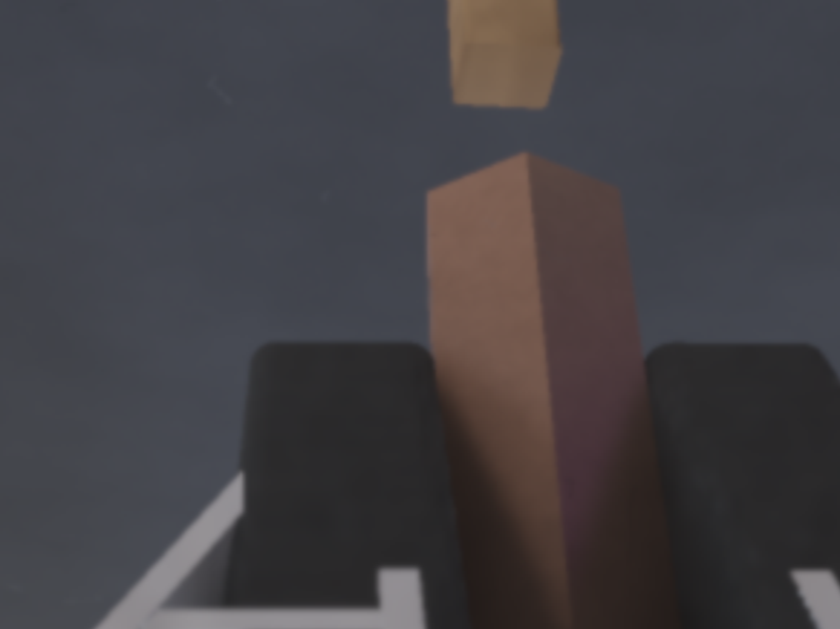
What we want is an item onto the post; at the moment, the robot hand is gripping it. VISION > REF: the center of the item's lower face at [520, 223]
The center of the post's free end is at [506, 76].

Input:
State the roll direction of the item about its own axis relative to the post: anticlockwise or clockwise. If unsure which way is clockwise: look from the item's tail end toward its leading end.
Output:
anticlockwise

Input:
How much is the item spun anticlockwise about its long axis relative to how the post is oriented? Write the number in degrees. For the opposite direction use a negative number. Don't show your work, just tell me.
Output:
+7

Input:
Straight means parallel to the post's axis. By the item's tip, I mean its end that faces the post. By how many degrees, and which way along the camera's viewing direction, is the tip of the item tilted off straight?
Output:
7° away from the camera

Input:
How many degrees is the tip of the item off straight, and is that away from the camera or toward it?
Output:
7°, away from the camera

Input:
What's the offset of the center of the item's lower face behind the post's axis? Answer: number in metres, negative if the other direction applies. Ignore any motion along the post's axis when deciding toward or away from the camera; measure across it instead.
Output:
+0.0042

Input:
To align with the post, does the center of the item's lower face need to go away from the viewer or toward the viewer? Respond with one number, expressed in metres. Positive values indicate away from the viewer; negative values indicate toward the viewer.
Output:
-0.0042

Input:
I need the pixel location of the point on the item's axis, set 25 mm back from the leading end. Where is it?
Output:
[551, 558]

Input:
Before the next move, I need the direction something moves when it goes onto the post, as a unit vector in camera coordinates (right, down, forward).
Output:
[0.00, -0.81, 0.59]

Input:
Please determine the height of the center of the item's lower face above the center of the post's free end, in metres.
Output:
0.0089 m

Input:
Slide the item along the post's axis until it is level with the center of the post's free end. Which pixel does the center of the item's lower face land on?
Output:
[513, 115]

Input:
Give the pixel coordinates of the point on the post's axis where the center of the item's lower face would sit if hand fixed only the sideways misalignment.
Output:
[514, 185]

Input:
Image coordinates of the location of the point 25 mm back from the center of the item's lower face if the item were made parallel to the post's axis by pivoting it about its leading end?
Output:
[547, 584]
